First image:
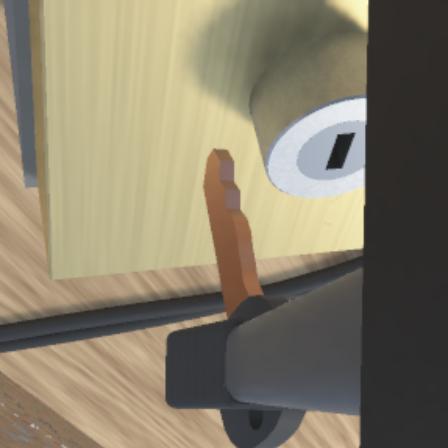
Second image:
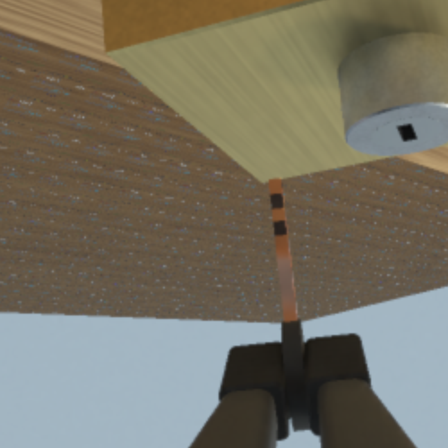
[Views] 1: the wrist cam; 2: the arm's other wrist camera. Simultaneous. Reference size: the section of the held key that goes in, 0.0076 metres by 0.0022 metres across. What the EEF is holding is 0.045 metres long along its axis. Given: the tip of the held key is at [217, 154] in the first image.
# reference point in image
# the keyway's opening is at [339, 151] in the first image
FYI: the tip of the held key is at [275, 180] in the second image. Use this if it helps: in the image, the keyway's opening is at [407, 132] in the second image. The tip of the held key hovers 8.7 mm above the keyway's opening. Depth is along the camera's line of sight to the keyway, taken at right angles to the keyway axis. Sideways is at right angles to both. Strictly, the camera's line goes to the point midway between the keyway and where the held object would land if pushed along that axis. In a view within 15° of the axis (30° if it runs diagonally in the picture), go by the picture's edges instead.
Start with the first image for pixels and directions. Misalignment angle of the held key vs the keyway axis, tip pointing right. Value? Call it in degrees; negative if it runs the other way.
2.2
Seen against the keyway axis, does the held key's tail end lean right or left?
Left
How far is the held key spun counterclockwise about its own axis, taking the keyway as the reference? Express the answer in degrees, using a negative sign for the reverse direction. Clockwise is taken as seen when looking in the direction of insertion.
-14.8
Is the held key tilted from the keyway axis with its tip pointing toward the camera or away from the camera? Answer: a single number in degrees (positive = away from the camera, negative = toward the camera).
-4.1
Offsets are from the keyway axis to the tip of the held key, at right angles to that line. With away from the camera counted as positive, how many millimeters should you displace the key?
19.8 mm
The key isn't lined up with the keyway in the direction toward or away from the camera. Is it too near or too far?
Too near
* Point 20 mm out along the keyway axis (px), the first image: [371, 253]
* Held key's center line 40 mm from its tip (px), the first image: [266, 409]
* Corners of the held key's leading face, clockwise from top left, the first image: [213, 148], [227, 149], [221, 159], [207, 158]
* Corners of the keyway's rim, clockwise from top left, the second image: [396, 126], [411, 123], [417, 138], [403, 141]
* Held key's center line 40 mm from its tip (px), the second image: [300, 403]
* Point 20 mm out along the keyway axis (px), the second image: [420, 235]
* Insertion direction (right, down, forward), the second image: [-0.11, -0.98, 0.14]
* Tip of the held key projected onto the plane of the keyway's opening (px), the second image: [270, 134]
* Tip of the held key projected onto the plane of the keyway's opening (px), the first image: [206, 108]
